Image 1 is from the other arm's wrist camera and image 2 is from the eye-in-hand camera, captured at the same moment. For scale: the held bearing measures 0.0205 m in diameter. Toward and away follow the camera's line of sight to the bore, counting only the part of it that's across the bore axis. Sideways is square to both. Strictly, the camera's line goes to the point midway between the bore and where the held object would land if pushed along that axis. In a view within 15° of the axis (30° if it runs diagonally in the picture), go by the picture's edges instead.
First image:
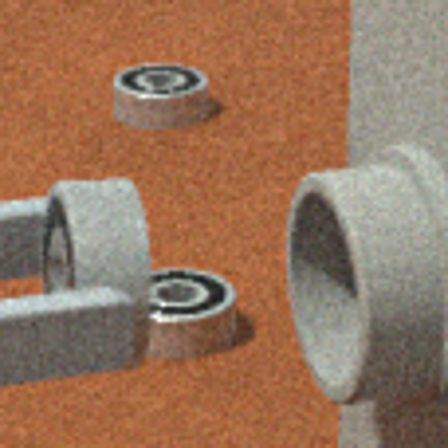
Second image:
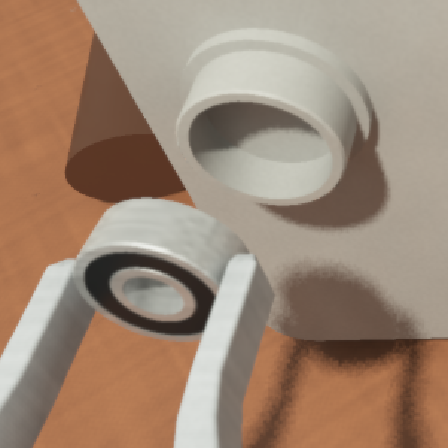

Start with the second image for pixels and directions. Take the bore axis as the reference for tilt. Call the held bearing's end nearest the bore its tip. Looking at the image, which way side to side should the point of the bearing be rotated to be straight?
Left
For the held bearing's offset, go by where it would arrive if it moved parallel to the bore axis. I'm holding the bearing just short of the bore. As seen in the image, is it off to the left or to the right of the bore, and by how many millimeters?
To the left, 5.9 mm
